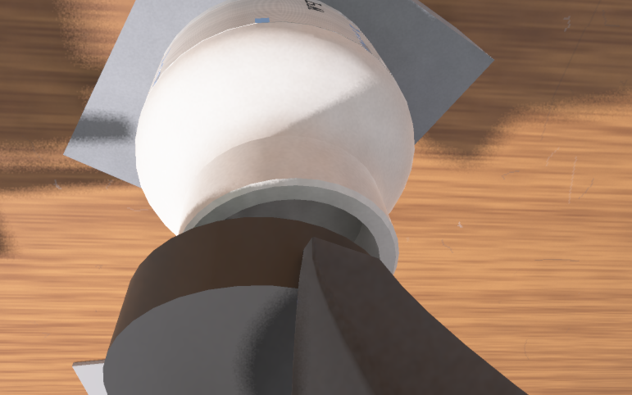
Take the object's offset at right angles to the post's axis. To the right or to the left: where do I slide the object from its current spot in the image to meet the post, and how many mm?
To the right, 6.1 mm
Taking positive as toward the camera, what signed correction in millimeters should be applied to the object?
+3.8 mm
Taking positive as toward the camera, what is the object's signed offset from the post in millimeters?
-3.8 mm
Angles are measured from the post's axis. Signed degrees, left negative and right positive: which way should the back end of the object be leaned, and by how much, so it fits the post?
+3°
